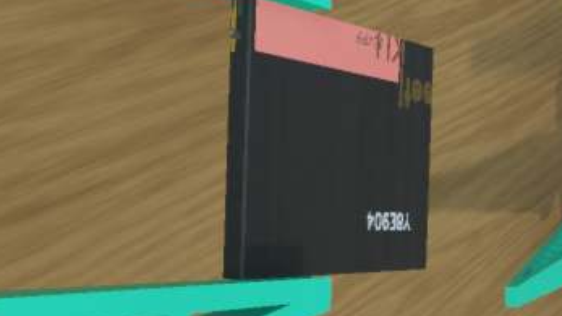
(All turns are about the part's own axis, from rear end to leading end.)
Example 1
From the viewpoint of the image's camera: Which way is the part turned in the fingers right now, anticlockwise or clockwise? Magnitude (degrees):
Clockwise, 2.2°
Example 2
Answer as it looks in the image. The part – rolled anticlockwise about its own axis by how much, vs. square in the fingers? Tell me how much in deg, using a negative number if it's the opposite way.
-2.2
